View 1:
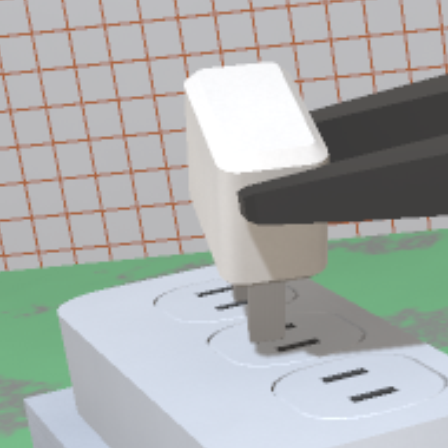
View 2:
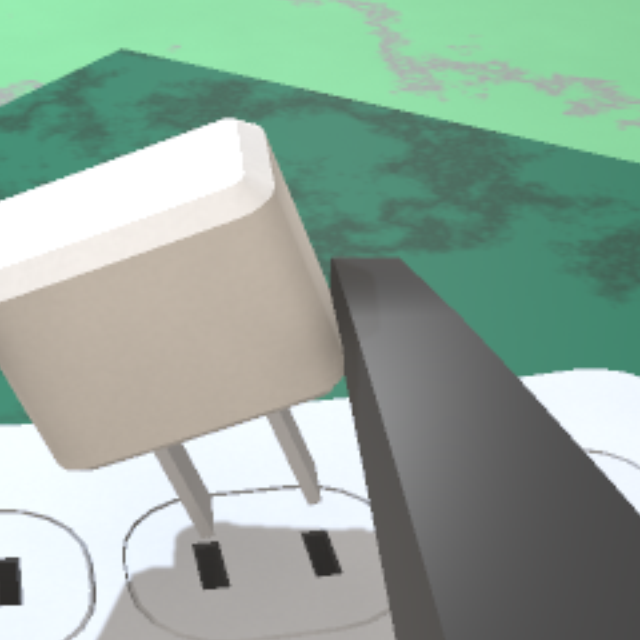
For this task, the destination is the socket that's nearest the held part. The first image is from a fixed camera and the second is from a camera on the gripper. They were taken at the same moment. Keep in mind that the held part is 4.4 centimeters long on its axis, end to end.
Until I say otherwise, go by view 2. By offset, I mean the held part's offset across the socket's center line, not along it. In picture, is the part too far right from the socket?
No

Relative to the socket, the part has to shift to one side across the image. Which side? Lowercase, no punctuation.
right

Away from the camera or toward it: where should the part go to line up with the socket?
Toward it

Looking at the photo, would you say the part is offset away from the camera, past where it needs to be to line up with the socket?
Yes

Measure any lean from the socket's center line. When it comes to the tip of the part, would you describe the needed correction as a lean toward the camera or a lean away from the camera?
Toward

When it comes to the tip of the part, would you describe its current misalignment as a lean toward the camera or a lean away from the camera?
Away

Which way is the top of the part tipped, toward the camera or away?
toward

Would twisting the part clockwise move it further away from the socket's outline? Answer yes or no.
Yes

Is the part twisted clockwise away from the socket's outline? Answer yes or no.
Yes

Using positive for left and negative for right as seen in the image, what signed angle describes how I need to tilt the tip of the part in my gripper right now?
22°

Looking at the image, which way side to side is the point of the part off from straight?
Right

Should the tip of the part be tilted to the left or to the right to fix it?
The tip should be tilted to the left.
